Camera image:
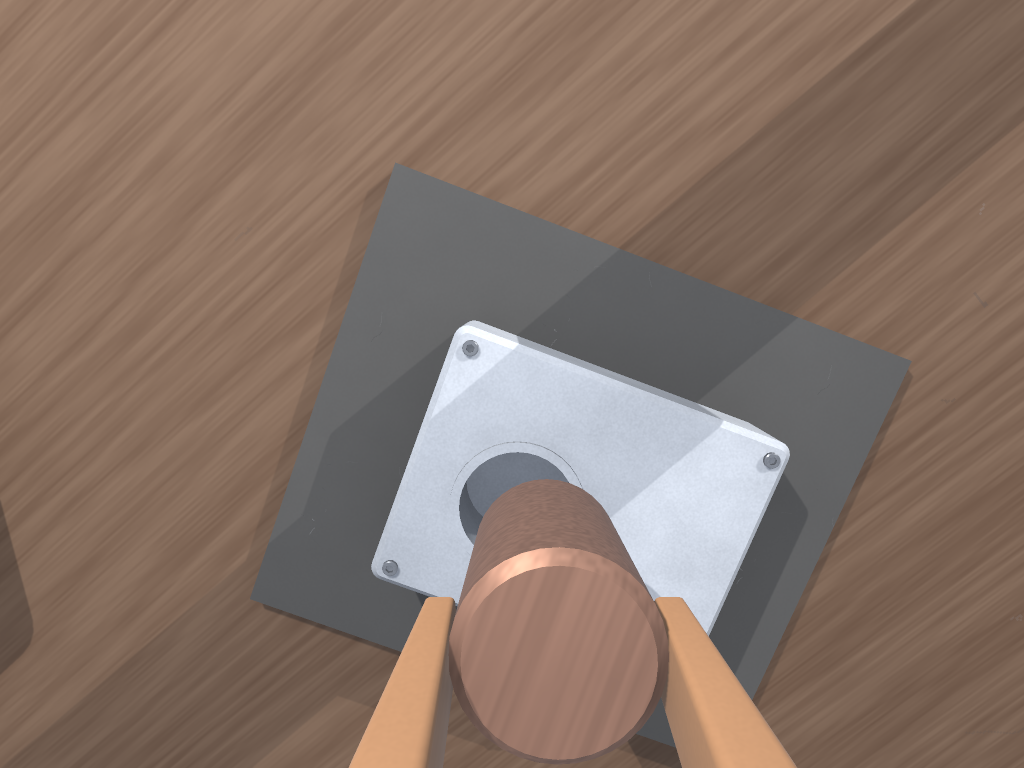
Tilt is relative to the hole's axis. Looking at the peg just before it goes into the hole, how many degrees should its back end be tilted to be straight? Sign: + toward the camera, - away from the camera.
-6.3°
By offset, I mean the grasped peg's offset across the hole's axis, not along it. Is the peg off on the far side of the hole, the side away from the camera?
No
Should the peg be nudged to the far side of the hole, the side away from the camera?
Yes
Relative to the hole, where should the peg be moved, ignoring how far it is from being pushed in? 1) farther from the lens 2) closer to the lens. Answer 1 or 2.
1
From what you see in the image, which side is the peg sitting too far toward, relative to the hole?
The right
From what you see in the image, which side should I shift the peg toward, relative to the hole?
The left
